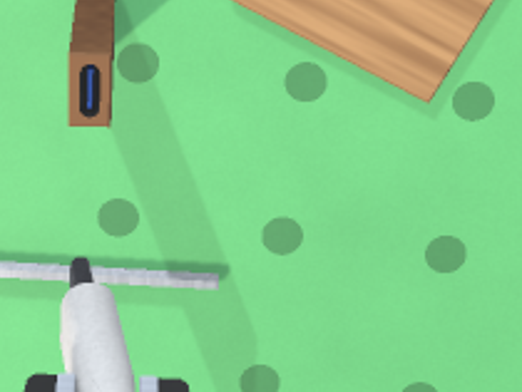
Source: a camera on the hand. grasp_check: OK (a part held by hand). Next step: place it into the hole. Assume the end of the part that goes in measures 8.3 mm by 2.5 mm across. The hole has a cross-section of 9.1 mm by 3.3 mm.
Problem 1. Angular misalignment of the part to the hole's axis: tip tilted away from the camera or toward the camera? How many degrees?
toward, 6°
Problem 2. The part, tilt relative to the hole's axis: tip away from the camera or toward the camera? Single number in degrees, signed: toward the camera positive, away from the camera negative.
+6
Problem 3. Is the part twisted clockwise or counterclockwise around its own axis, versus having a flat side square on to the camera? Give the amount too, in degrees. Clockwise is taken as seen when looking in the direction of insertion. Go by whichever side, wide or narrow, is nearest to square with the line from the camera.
clockwise, 12°
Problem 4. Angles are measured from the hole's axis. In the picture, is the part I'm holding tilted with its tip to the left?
Yes
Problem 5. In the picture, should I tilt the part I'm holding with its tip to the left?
No
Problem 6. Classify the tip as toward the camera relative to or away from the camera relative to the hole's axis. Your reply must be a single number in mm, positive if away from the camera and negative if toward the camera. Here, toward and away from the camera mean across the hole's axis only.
+8.3
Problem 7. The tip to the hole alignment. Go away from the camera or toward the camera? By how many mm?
toward, 8.3 mm
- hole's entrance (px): (89, 91)
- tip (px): (78, 282)
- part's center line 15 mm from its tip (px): (96, 362)
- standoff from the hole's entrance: 42.0 mm
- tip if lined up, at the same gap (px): (78, 223)
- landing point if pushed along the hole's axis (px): (89, 139)
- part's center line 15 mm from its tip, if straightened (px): (73, 351)
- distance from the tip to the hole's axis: 8.3 mm
